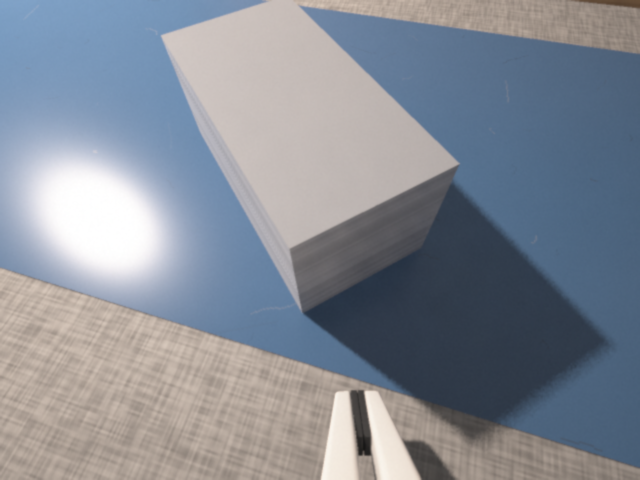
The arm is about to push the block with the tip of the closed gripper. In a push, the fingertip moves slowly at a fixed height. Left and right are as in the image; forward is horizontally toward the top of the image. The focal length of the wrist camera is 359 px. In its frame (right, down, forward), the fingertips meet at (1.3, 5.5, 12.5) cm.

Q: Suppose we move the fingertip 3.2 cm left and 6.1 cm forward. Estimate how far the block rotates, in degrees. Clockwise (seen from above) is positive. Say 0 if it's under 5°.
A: 10

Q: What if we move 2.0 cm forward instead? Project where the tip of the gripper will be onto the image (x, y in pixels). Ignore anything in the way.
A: (354, 341)

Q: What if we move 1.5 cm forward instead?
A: (355, 354)

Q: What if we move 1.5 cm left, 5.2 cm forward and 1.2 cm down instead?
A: (315, 277)

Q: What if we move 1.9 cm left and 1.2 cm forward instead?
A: (302, 363)
